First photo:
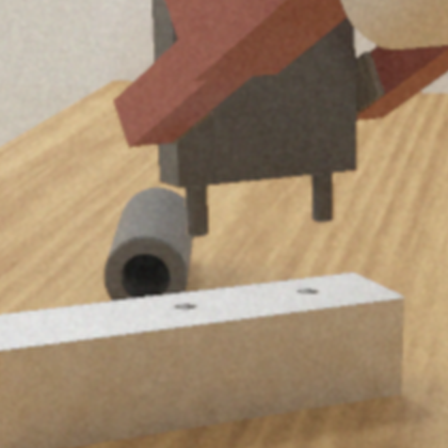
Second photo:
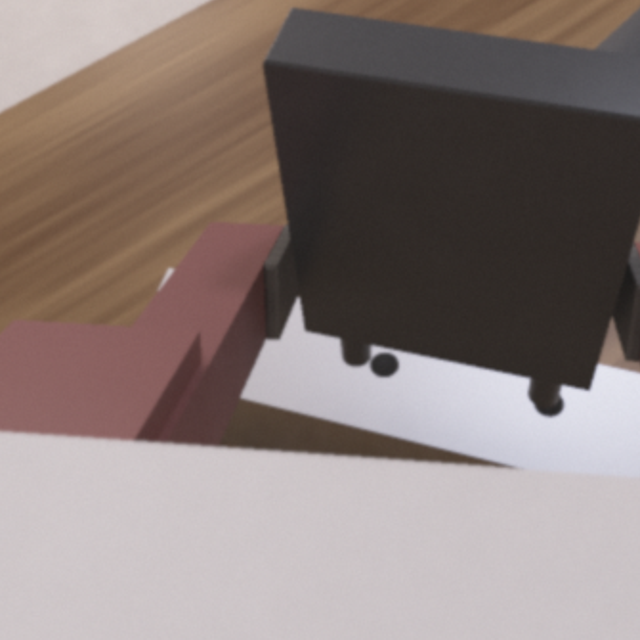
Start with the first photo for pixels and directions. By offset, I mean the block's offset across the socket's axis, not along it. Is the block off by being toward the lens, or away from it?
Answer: Toward the lens, 10.4 mm.
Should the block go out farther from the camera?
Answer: Yes
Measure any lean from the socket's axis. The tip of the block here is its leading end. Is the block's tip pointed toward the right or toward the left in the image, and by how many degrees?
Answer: Toward the right, 2°
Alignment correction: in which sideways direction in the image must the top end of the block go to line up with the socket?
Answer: Right
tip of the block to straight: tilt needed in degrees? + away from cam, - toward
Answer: +3°
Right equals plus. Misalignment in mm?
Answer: 3.3 mm
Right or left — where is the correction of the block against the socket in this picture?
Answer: Left
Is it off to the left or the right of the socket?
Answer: right
